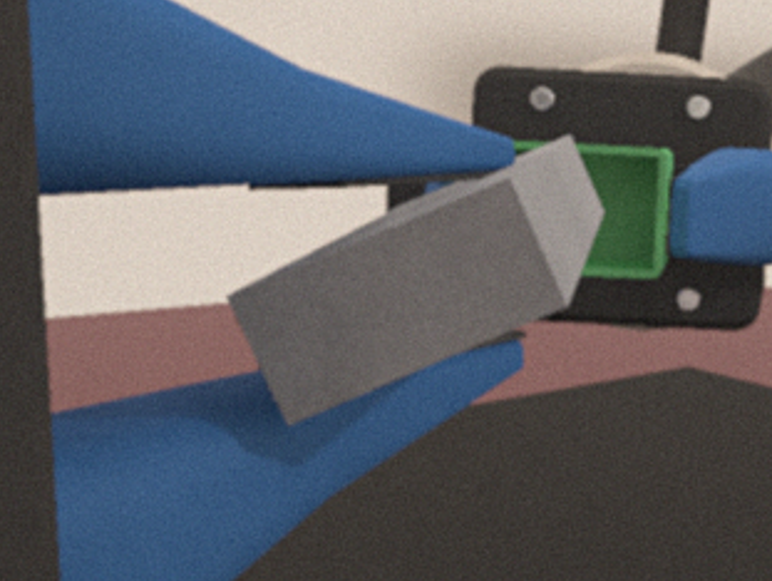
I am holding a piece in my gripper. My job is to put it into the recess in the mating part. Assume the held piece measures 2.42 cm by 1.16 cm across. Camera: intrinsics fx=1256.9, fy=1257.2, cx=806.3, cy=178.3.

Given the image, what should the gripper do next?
Swing the piece's tail end 3° left and 4° toward the top of the picture, pivoting on its tip. Roll it 26° clockwise, as seen from its tail end. Move the piece 4 mm right. Then slide it straight in.
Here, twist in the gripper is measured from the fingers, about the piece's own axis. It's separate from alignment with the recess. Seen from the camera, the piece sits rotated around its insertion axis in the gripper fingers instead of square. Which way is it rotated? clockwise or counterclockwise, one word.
counterclockwise
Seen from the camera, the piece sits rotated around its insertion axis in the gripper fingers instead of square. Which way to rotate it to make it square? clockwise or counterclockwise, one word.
clockwise
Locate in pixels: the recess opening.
(559, 208)
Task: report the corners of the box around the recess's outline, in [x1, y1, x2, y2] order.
[457, 146, 659, 270]
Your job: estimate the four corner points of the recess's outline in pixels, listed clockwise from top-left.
(463, 146), (659, 156), (653, 270), (457, 261)
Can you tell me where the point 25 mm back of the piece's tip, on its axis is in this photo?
(479, 230)
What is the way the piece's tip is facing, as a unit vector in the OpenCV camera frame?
[-0.12, -0.08, 0.99]
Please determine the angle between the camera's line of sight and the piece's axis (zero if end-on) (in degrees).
9
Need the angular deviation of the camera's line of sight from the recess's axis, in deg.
8
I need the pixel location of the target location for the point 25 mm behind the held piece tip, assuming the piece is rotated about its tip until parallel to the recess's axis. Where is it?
(468, 217)
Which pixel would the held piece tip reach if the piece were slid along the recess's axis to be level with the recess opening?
(536, 200)
